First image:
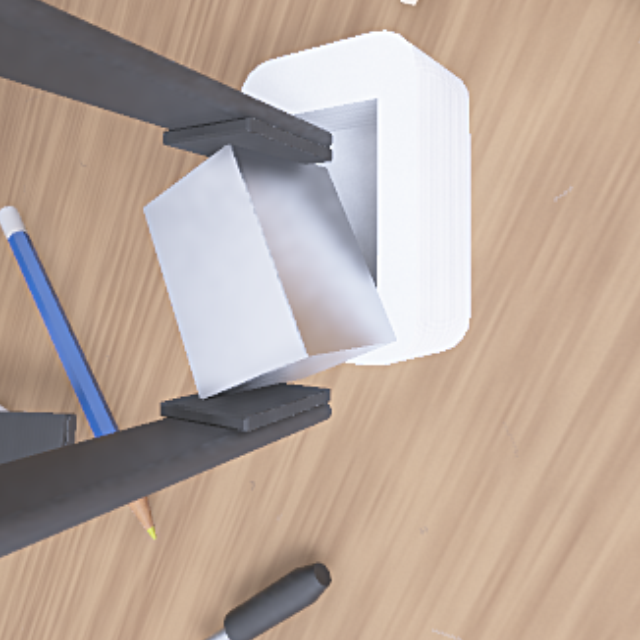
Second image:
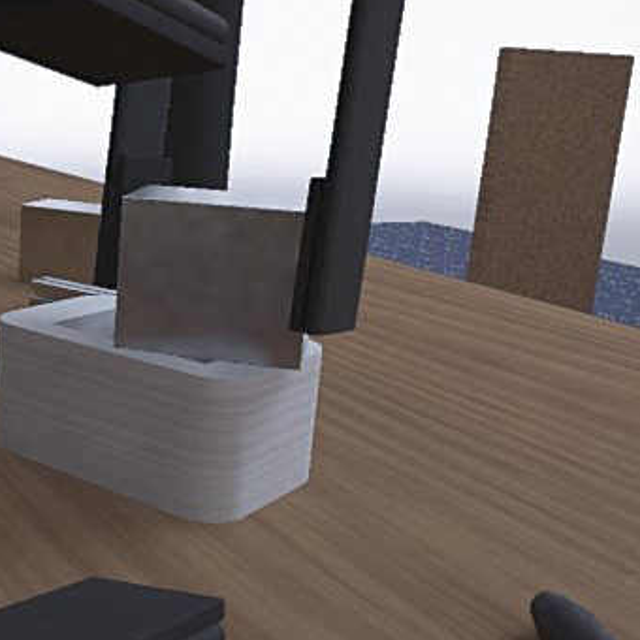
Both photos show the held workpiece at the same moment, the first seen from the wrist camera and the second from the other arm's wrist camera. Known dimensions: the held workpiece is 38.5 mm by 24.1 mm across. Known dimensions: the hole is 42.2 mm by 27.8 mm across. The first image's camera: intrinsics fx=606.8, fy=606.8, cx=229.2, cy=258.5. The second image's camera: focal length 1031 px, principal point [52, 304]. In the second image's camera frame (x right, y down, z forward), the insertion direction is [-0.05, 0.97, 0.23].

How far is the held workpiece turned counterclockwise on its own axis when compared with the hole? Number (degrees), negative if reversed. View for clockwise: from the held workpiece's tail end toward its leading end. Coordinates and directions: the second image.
24

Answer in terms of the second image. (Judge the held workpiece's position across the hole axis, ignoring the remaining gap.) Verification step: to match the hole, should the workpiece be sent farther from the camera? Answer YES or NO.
YES

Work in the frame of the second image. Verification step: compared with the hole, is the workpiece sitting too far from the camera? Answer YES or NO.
NO

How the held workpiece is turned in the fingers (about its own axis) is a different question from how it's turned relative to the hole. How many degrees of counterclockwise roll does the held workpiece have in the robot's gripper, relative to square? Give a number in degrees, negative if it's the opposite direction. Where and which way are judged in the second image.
24

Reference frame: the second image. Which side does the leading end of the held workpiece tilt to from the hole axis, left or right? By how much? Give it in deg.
0°
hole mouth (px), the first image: [317, 207]
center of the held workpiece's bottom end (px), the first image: [314, 274]
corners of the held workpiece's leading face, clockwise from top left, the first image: [245, 220], [327, 167], [398, 340], [301, 379]
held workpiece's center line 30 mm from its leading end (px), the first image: [222, 273]
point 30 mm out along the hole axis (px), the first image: [226, 192]
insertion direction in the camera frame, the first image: [0.64, 0.03, 0.77]
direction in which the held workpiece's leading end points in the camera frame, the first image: [0.64, 0.03, 0.77]
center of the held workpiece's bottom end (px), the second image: [213, 345]
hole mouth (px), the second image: [161, 332]
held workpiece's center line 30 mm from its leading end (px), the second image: [224, 207]
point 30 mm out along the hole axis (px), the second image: [170, 199]
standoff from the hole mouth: 0 mm
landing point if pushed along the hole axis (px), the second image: [213, 345]
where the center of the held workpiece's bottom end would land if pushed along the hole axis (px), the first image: [314, 274]
